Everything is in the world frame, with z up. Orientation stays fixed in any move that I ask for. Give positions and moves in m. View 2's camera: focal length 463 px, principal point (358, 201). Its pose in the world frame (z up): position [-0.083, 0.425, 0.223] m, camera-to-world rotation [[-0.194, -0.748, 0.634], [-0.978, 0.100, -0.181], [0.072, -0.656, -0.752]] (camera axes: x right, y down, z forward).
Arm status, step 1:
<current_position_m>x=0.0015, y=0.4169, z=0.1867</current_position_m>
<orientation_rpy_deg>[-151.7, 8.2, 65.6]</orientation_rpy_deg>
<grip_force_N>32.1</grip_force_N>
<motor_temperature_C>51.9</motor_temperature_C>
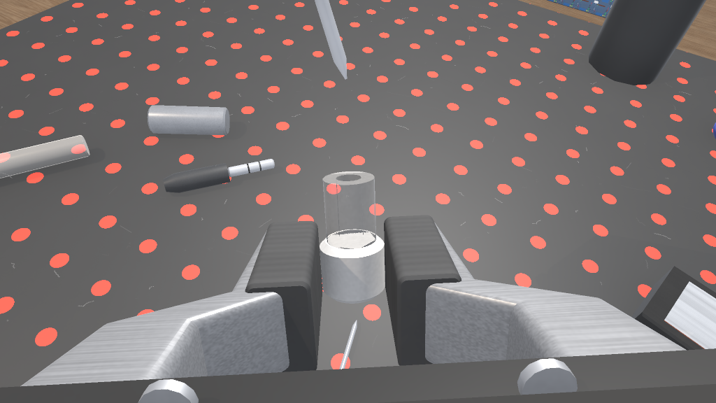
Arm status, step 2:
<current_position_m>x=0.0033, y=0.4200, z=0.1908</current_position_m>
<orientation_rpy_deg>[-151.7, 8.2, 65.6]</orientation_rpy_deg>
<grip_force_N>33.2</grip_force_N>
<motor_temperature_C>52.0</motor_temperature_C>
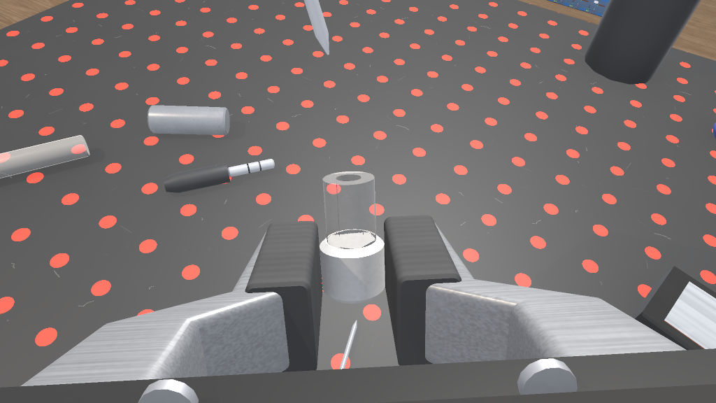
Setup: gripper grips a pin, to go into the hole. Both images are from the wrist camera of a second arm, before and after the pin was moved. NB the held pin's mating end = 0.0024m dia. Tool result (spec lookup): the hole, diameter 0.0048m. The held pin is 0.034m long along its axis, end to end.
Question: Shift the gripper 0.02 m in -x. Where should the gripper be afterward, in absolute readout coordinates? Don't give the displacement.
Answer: x=-0.0167, y=0.4200, z=0.1908
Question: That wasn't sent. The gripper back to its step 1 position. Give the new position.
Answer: x=0.0015, y=0.4169, z=0.1867
